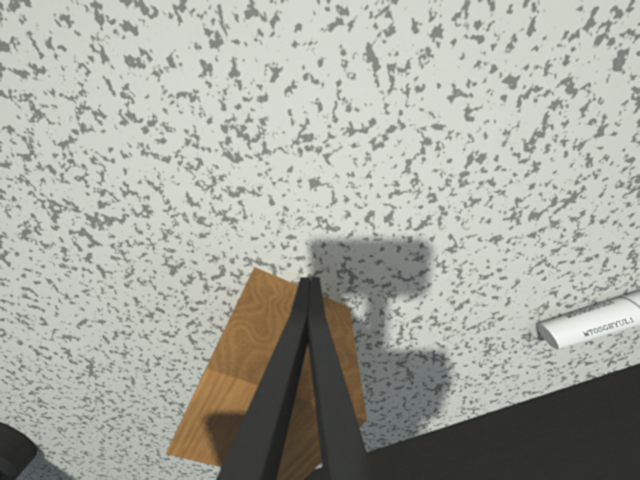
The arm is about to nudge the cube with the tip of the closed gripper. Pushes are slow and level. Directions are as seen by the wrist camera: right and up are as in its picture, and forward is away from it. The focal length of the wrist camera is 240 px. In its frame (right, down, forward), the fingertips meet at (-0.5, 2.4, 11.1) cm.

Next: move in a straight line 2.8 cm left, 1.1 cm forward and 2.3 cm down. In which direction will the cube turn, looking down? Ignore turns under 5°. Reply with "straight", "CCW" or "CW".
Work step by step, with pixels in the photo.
The push goes from (310, 291) to (255, 331).
In the photo, it goes mostly left.
The center of mass is at (273, 367). Projected to the push's height, it's at (274, 361).
The push's line passes above the center of mass.
Pushing left, above the center of mass, turns it counterclockwise.
Answer: CCW
